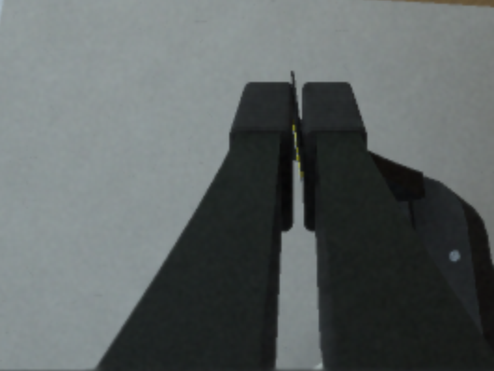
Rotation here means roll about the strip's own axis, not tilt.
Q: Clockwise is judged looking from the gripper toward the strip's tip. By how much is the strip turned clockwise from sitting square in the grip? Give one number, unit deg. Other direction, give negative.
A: -7

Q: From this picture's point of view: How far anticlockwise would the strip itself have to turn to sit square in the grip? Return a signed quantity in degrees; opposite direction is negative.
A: -7
